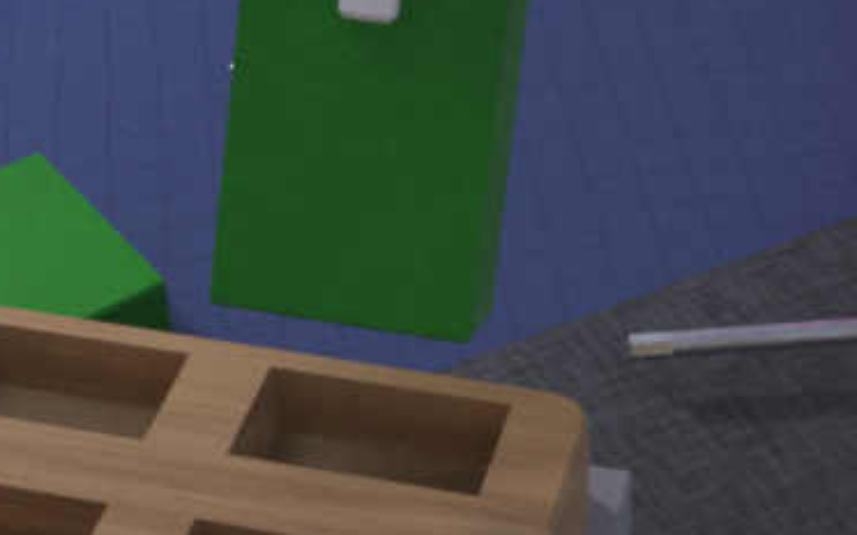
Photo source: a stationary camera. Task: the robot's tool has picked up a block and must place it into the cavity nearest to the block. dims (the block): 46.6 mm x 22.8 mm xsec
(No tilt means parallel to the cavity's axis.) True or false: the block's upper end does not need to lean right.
true
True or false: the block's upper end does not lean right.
false
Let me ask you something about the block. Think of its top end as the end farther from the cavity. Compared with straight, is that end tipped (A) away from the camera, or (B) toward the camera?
A
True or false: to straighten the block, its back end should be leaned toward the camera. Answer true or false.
true
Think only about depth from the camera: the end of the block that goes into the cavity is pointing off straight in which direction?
Toward the camera
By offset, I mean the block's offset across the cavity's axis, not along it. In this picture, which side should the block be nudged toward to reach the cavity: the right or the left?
It should be nudged toward the right.
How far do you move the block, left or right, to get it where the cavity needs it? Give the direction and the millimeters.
1 mm right
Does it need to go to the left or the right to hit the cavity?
right
